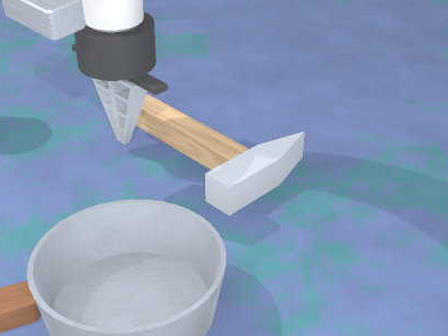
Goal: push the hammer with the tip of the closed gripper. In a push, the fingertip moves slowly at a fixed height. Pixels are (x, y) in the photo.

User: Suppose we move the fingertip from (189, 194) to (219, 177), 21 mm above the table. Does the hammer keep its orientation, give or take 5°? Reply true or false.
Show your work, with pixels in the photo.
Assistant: In the photo, it goes mostly right.
The center of mass is at (248, 169). Projected to the push's height, it's at (248, 161).
The push's line passes through the center of mass.
Pushing right, through the center of mass, slides it with almost no turn.
Answer: true
